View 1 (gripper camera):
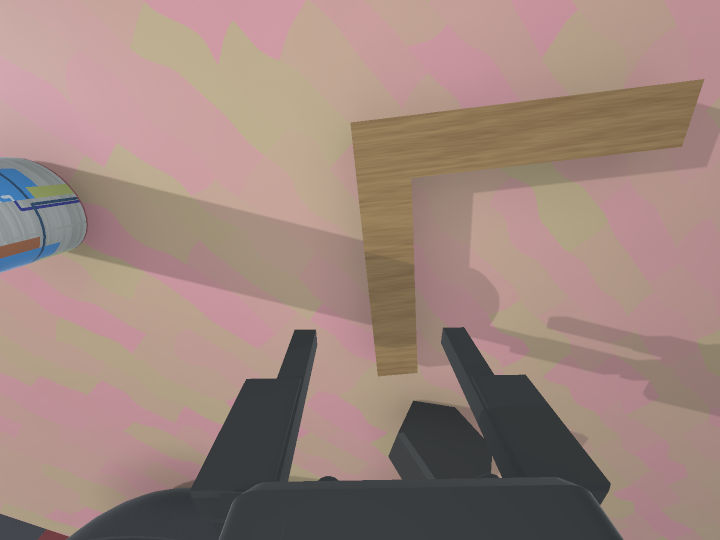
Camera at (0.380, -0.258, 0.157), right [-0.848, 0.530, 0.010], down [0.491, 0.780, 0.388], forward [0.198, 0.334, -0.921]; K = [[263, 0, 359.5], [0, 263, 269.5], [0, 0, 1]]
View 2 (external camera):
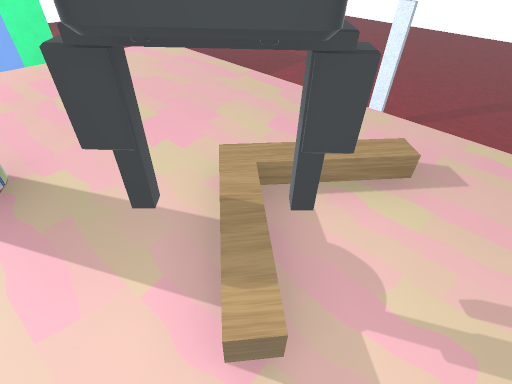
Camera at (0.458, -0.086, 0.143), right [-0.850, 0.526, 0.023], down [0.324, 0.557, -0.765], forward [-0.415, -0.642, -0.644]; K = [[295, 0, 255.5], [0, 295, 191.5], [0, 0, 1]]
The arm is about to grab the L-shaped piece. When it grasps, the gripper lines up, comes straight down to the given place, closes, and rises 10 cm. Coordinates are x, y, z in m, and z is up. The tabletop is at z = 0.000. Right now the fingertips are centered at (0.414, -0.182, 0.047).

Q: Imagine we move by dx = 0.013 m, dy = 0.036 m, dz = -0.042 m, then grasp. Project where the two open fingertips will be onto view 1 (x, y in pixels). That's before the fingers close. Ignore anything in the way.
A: (339, 343) and (428, 341)

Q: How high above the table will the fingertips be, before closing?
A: 0.006 m

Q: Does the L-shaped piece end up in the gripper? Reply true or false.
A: true
